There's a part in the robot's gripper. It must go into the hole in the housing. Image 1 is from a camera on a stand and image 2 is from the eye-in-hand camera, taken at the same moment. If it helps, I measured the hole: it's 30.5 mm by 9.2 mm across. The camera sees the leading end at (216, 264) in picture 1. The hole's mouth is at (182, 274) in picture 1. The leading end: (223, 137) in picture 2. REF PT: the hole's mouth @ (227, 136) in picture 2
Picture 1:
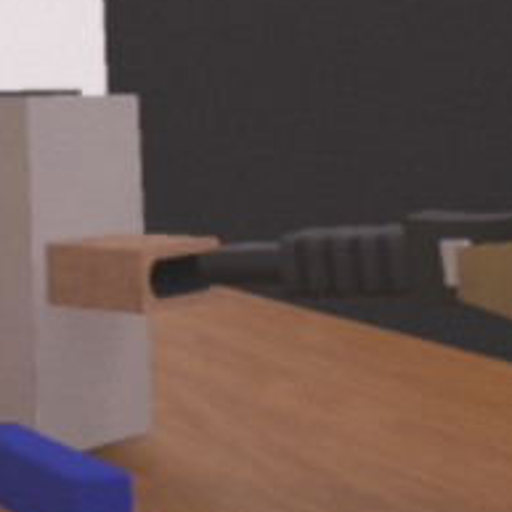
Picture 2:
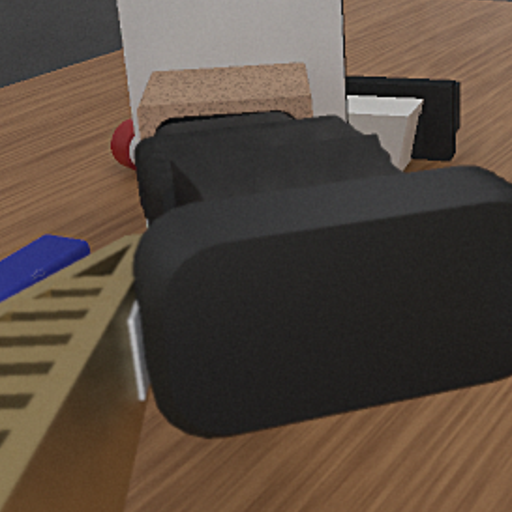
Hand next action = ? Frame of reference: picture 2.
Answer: Swing the part's rear end 12° left and 6° away from the camera, pivoting on its leading end. Move the part 0.8 mm right and 3.1 mm away from the camera. Then guide it straight in.
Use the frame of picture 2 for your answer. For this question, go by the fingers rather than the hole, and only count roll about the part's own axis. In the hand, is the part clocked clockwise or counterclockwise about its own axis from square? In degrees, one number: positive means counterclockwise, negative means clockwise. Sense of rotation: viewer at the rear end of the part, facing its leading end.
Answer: 1
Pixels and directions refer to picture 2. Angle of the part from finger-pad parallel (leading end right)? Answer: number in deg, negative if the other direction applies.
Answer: -16
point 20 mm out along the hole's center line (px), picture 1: (253, 280)
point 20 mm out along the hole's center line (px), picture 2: (224, 167)
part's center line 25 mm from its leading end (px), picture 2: (248, 168)
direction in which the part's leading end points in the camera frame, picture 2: [-0.30, -0.29, 0.91]
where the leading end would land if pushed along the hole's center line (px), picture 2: (225, 122)
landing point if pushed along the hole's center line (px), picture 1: (181, 262)
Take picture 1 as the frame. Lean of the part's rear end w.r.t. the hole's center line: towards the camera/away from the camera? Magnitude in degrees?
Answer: 12° away
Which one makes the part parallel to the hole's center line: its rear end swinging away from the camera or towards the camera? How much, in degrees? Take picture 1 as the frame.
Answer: 12° towards
